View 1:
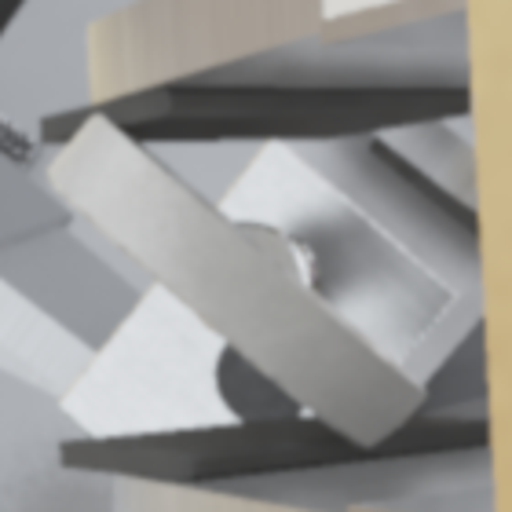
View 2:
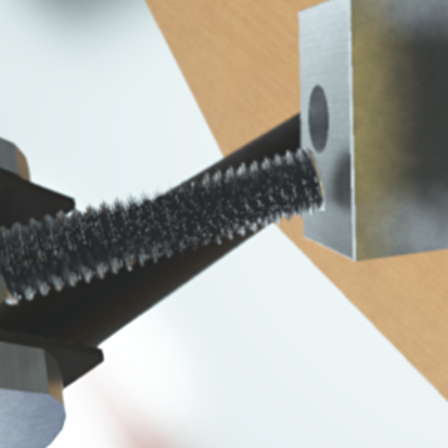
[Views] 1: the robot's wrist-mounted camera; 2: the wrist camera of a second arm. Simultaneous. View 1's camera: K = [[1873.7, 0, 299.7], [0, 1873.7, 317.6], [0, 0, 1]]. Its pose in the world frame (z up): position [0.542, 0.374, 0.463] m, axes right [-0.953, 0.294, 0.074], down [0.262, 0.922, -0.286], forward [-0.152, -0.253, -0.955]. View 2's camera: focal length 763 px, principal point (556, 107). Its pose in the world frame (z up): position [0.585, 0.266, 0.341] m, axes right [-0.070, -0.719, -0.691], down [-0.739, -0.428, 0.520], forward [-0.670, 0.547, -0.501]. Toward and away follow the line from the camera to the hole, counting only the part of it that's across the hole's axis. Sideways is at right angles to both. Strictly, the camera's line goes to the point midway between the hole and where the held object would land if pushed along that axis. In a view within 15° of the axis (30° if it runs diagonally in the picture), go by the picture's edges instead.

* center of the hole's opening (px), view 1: (264, 376)
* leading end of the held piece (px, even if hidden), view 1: (270, 280)
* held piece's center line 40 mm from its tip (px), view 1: (236, 282)
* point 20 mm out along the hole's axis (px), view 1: (189, 419)
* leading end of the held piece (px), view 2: (316, 178)
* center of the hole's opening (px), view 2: (318, 118)
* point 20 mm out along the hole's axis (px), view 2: (134, 124)
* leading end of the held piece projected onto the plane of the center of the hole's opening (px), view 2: (330, 177)
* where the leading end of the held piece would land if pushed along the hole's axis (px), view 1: (276, 278)
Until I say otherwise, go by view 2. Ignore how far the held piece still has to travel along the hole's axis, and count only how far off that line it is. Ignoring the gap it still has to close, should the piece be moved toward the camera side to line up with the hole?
No
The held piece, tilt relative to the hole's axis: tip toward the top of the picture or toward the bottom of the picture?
up
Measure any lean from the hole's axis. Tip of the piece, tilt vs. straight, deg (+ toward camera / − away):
6.6°
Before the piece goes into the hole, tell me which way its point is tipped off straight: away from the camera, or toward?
Toward
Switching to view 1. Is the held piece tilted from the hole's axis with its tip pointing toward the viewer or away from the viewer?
away
